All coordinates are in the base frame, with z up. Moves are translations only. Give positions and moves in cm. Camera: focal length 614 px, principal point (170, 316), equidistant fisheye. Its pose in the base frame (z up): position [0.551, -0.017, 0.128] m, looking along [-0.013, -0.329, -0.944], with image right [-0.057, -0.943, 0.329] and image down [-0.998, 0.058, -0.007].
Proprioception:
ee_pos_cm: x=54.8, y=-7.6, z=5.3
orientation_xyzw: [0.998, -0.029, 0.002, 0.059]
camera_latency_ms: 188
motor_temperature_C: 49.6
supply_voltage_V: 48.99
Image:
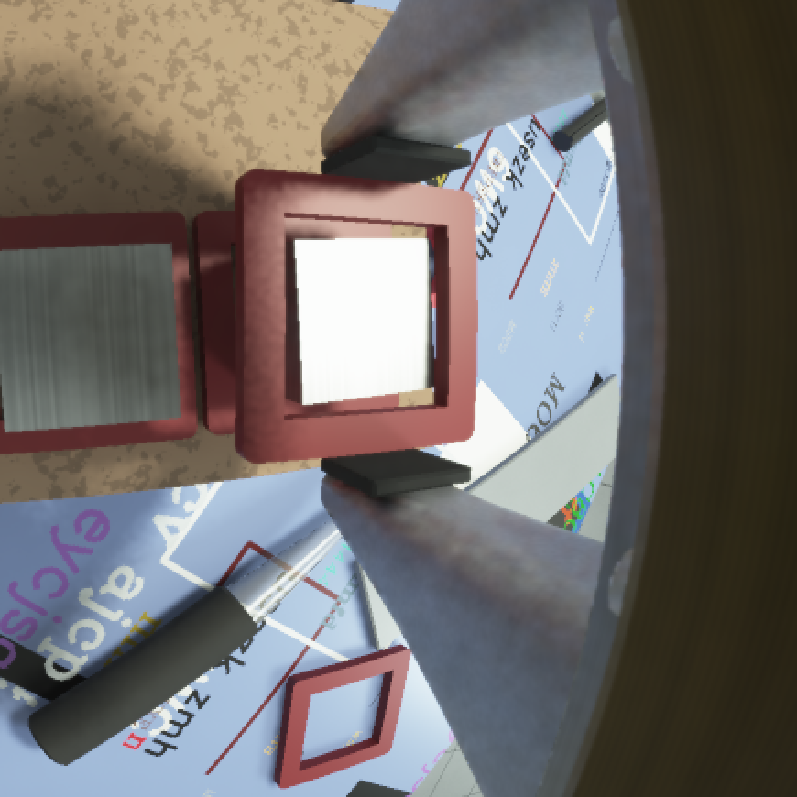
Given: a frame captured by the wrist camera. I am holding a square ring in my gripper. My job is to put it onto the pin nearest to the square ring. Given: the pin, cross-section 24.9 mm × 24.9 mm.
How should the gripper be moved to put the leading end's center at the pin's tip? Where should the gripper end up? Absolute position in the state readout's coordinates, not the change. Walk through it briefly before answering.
Now at x=54.8, y=-7.6, z=5.3
Move by x=0.0, y=-0.2, z=0.0
x: 54.8 + 0.0 = 54.8
y: -7.6 - 0.2 = -7.8
z: 5.3 + 0.0 = 5.3
Final answer: x=54.8, y=-7.8, z=5.3
